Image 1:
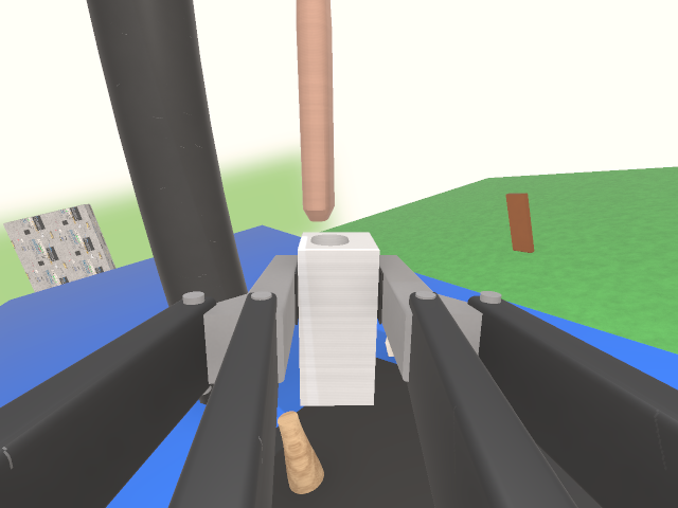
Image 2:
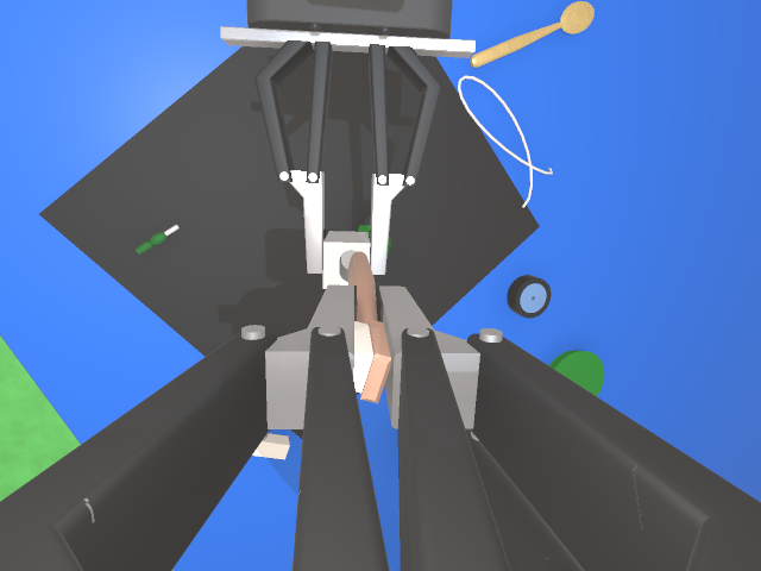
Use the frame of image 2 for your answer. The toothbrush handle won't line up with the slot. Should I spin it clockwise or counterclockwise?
Spin it 15° counterclockwise.
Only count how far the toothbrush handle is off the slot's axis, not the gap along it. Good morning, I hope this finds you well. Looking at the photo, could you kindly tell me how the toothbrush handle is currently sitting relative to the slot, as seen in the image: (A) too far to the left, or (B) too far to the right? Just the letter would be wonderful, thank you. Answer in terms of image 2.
B
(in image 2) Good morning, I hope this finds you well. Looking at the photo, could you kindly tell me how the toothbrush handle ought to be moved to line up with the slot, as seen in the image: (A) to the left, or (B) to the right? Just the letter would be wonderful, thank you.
A
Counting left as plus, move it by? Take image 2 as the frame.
3.6 mm
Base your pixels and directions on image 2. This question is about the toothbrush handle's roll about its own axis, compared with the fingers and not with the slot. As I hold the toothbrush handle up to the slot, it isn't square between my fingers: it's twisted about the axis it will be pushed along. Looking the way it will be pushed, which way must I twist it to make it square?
Counterclockwise
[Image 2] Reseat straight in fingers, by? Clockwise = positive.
-15°
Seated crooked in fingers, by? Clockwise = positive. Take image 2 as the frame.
+15°
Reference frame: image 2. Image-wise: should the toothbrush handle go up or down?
Down
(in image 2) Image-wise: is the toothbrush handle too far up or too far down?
Too far up
